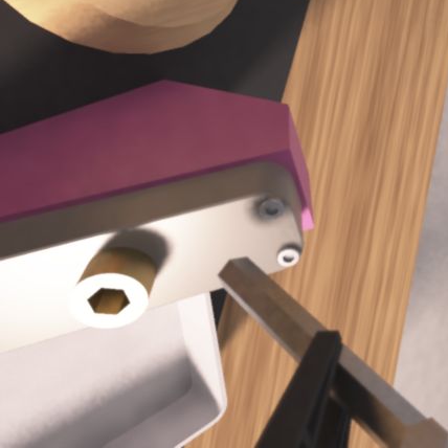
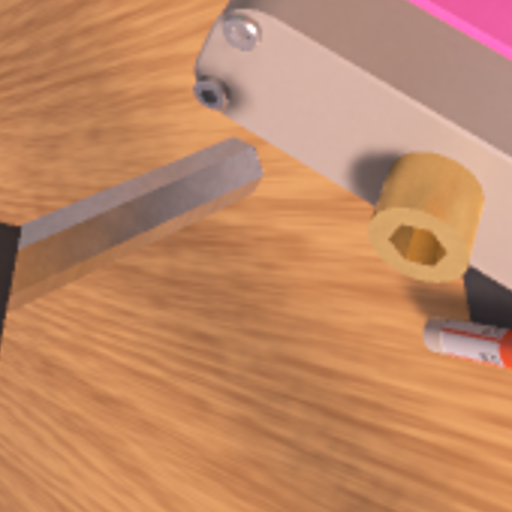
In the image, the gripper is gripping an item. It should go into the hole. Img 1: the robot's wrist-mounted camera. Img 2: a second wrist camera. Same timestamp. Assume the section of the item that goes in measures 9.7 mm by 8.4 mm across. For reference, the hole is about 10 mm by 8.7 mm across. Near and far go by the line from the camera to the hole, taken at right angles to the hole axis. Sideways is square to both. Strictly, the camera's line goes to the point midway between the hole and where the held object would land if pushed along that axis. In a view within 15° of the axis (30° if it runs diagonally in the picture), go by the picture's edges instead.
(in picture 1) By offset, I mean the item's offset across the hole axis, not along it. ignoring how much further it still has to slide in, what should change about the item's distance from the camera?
make it farther
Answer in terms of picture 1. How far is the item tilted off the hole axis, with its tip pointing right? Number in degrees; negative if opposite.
-28
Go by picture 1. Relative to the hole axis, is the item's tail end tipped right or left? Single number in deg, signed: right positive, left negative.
28
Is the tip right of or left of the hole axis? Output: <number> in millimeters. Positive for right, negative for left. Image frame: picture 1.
26.6
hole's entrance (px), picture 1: (109, 301)
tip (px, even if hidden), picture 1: (234, 270)
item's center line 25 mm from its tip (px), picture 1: (282, 317)
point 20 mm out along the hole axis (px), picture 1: (84, 357)
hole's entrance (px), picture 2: (417, 245)
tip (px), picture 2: (245, 163)
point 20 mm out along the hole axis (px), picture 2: (383, 355)
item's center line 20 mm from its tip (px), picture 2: (149, 207)
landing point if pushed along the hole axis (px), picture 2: (254, 148)
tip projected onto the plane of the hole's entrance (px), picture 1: (235, 263)
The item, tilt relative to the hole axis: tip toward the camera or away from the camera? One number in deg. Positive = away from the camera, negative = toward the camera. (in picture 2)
11
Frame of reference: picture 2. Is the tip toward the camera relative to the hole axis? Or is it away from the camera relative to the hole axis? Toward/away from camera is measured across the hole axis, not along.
toward
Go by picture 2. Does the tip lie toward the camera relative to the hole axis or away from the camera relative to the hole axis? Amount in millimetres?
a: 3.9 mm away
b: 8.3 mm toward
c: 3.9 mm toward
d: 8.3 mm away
c
